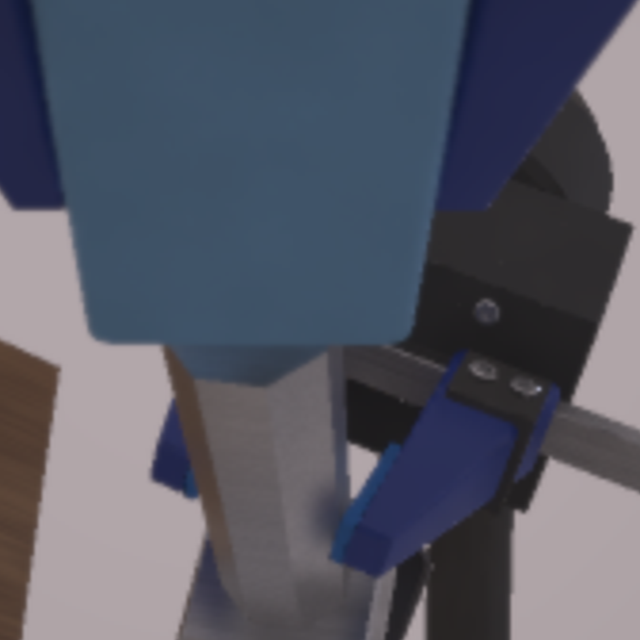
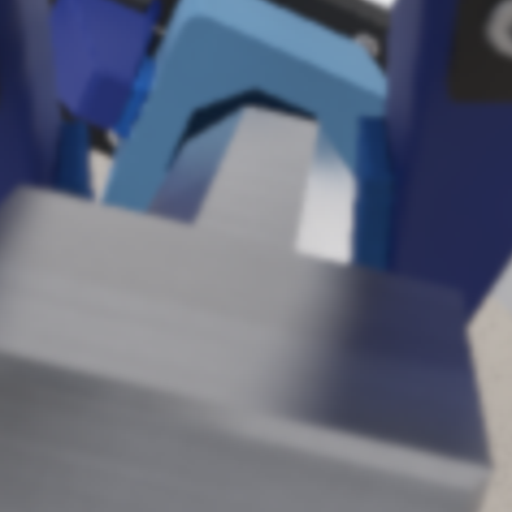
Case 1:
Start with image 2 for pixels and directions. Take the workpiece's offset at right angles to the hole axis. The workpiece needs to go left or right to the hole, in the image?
Left
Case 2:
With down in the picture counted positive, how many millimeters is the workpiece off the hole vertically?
-1.6 mm
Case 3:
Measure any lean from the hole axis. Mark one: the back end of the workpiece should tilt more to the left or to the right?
right
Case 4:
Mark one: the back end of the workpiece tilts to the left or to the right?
left
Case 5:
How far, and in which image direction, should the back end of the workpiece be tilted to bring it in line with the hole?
6° to the right
